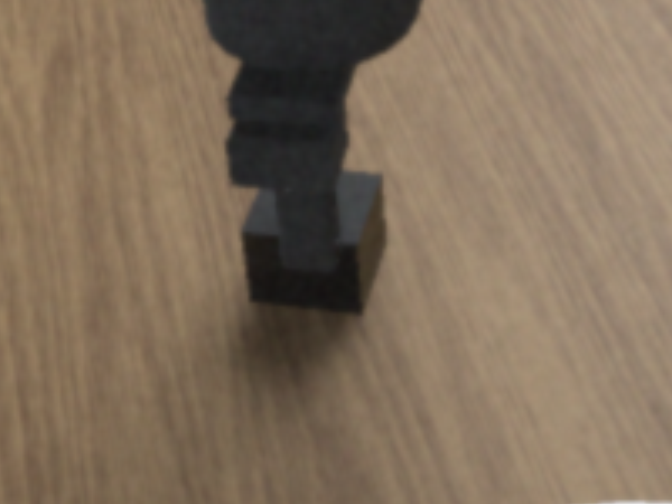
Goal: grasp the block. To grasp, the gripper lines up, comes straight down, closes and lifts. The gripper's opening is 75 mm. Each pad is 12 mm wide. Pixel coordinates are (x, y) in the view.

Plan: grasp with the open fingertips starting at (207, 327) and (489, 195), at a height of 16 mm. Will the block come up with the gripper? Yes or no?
No
